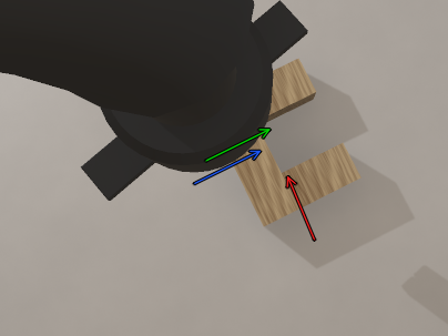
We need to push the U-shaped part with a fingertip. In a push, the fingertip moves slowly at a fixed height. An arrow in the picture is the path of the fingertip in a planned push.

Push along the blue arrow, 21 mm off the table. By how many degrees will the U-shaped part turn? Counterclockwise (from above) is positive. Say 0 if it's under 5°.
0
